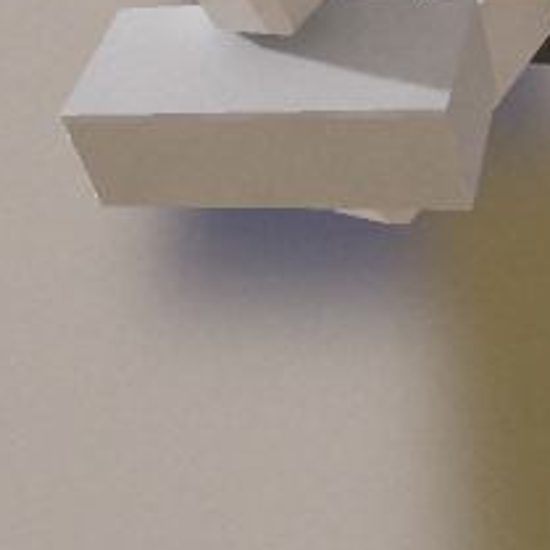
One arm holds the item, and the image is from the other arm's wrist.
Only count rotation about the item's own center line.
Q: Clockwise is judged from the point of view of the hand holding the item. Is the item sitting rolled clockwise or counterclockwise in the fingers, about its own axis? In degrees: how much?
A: 14 degrees counterclockwise
